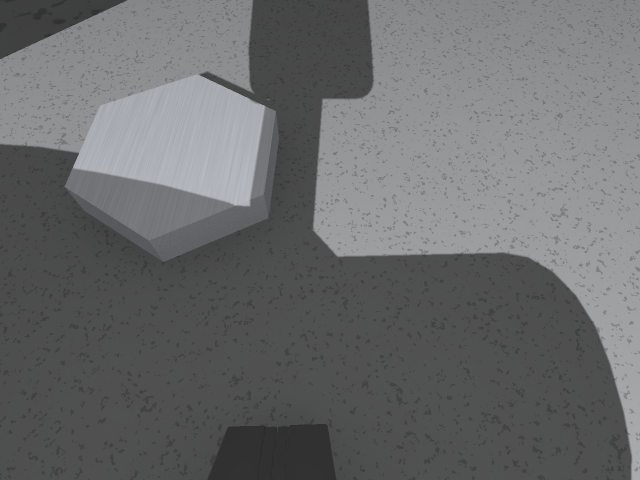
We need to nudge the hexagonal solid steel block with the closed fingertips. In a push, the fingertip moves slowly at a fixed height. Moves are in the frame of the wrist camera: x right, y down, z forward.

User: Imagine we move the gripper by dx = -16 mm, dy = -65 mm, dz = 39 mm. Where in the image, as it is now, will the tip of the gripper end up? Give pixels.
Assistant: (240, 186)

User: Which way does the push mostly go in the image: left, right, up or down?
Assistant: up

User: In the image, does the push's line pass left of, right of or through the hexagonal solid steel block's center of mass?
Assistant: Right of it

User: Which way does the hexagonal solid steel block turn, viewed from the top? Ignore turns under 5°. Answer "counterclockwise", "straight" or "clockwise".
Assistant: counterclockwise

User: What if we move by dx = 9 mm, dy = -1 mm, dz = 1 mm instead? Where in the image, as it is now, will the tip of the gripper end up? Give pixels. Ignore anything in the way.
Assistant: (315, 435)

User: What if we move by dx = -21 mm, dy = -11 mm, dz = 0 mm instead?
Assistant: (187, 397)
